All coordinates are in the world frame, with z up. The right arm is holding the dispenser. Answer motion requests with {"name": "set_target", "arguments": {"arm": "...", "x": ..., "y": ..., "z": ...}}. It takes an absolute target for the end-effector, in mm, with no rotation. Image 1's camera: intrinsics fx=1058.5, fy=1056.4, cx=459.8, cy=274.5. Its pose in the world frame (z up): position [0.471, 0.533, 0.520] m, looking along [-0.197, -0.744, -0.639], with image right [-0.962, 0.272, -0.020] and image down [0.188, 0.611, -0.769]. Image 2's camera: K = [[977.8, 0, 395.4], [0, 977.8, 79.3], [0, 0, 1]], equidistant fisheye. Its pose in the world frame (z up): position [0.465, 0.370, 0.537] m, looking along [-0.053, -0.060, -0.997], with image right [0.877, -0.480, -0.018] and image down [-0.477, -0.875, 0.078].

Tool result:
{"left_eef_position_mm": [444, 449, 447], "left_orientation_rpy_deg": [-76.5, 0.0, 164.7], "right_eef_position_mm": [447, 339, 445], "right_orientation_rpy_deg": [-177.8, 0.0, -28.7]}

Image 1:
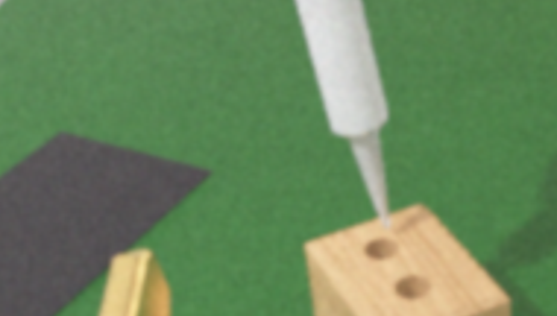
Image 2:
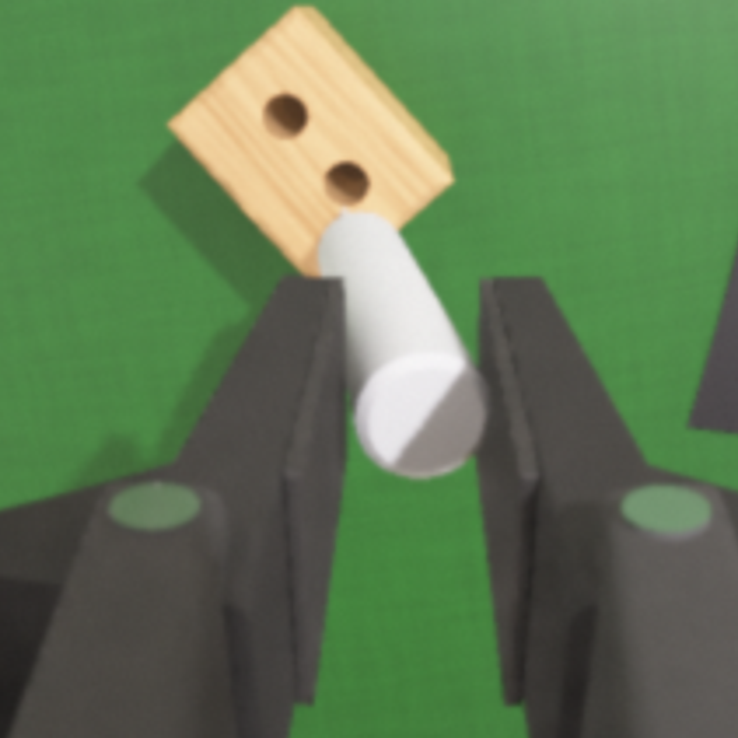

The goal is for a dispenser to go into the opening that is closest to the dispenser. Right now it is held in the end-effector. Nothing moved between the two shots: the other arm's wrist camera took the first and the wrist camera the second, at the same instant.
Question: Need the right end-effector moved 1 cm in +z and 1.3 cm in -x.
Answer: {"name": "set_target", "arguments": {"arm": "right", "x": 434, "y": 339, "z": 455}}
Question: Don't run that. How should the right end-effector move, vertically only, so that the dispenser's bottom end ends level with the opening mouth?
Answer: {"name": "set_target", "arguments": {"arm": "right", "x": 447, "y": 339, "z": 442}}
